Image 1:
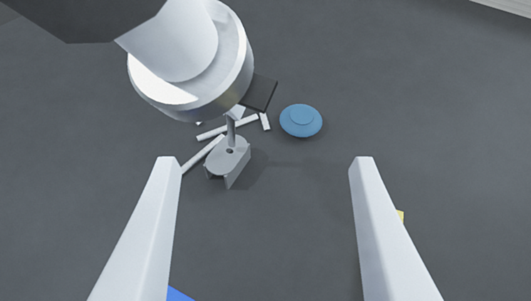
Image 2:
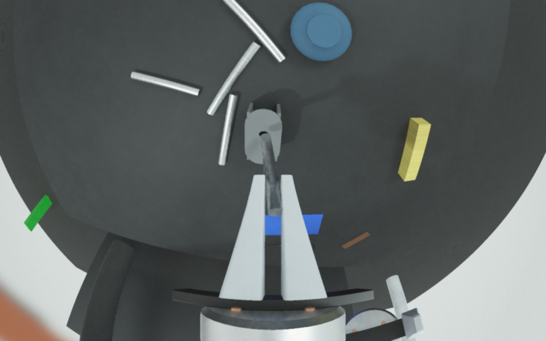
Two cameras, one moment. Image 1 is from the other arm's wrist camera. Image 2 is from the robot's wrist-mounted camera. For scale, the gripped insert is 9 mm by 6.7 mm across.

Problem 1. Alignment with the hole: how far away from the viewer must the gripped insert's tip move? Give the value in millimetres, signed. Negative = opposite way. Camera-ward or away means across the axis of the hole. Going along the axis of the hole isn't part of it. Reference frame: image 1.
-1
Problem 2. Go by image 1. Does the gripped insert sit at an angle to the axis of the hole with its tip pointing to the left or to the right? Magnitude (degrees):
3° left
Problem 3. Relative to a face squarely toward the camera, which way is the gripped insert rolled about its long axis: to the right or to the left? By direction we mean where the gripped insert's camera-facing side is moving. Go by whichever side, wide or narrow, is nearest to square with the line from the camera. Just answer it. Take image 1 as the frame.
left
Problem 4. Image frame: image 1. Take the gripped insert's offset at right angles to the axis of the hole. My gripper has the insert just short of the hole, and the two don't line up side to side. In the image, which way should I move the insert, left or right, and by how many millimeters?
Left, 3 mm
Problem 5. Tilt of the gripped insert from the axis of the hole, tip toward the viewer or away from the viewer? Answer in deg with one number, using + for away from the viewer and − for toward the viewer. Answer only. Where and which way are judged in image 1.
5
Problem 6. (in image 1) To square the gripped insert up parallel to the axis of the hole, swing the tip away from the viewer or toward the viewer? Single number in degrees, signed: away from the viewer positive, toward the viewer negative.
-5
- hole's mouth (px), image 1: [229, 150]
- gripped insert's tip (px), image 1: [231, 144]
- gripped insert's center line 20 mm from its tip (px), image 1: [231, 134]
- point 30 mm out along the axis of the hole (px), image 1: [227, 134]
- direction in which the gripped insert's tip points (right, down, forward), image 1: [-0.08, 0.50, 0.86]
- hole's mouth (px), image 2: [263, 134]
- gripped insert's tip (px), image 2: [265, 136]
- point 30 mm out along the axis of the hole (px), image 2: [262, 150]
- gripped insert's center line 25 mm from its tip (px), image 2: [267, 152]
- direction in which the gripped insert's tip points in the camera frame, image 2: [-0.09, -0.61, 0.79]
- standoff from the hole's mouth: 10 mm
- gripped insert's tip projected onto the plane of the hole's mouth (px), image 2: [266, 132]
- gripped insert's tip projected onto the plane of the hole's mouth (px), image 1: [232, 149]
